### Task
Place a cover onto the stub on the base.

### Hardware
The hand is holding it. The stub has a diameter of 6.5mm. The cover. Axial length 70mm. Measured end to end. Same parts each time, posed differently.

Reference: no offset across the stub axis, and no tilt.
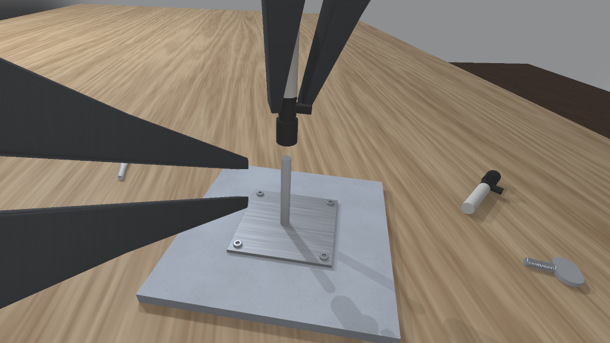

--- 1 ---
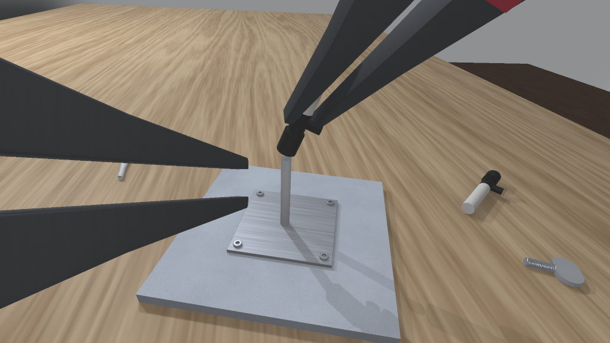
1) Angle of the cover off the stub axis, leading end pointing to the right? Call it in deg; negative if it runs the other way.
-20
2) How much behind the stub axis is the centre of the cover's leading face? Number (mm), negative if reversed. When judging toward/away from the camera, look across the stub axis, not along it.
1

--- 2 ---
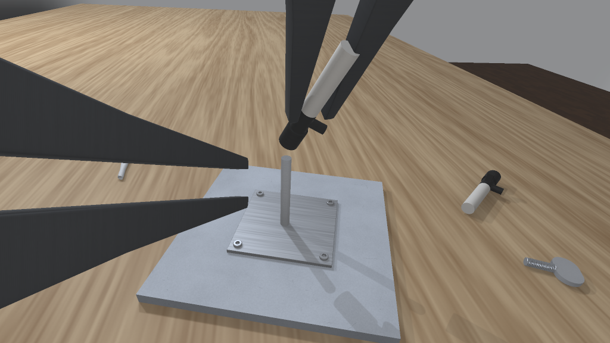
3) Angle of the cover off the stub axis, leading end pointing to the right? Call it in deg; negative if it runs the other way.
-22
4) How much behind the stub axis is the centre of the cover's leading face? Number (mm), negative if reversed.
3

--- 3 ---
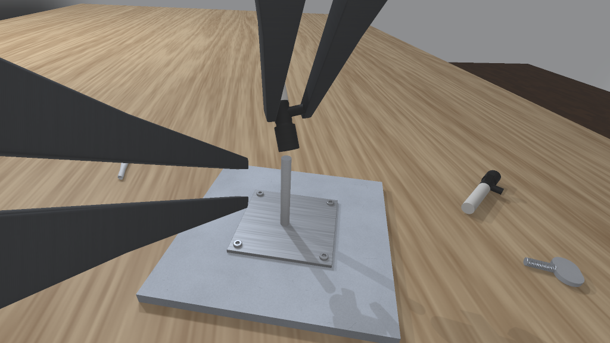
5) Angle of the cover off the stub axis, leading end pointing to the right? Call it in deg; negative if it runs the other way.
12
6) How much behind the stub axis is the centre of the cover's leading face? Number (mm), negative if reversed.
-4

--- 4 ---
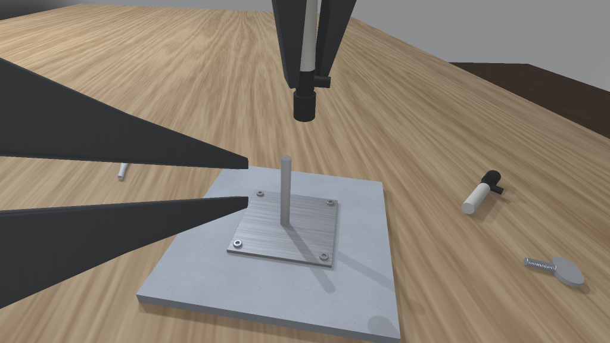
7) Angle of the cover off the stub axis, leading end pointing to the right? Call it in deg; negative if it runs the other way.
2
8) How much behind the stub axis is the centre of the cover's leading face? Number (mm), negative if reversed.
3

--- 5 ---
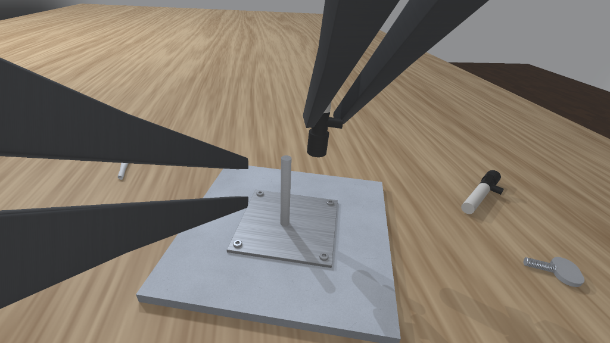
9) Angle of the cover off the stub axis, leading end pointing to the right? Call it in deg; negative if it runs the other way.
-2
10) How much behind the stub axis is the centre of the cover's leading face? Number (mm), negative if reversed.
8

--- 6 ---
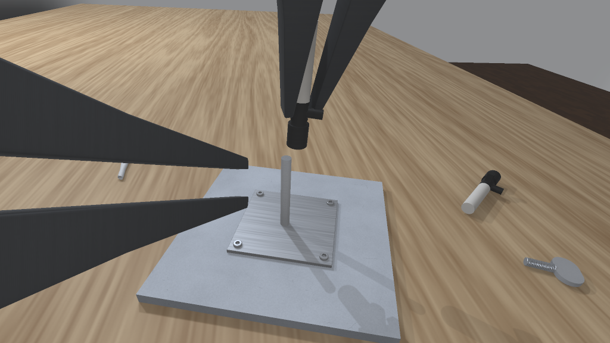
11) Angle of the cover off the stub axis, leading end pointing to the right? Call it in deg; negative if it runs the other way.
-2
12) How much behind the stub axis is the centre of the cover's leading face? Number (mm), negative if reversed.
3

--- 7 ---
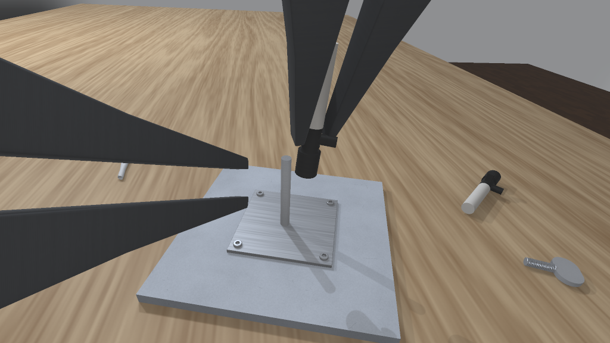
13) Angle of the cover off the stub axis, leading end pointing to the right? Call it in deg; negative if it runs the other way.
-5
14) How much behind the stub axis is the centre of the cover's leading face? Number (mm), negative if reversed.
-18
